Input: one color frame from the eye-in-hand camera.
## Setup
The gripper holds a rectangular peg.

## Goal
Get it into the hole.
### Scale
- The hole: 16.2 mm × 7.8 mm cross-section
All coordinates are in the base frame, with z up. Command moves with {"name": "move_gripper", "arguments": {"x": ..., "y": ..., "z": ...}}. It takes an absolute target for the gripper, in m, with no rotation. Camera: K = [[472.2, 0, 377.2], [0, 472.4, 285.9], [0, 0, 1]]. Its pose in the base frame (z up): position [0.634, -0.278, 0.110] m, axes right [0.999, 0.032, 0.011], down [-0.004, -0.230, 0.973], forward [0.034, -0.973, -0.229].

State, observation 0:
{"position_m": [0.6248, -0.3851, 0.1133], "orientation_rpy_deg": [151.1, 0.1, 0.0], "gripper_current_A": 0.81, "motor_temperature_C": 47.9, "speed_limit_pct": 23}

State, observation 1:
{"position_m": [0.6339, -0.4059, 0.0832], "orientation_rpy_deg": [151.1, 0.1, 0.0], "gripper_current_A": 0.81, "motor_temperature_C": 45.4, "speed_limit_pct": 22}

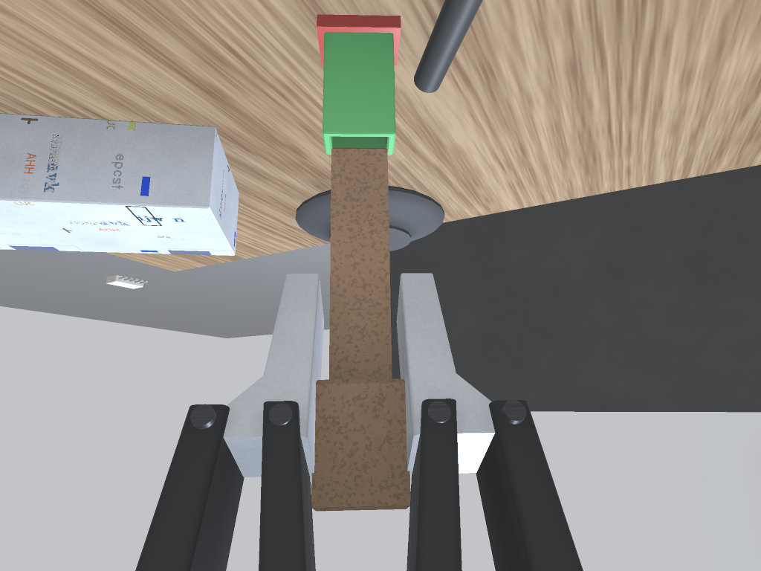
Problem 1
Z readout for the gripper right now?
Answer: 0.0832
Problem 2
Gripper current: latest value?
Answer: 0.81 A
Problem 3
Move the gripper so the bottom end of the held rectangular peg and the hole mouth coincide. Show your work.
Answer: Now at [0.6339, -0.4059, 0.0832]
Move by [-0.0001, 0.0000, -0.0027]
x: 0.6339 - 0.0001 = 0.6338
y: -0.4059 + 0.0000 = -0.4059
z: 0.0832 - 0.0027 = 0.0805
Final answer: {"name": "move_gripper", "arguments": {"x": 0.6338, "y": -0.4059, "z": 0.0805}}
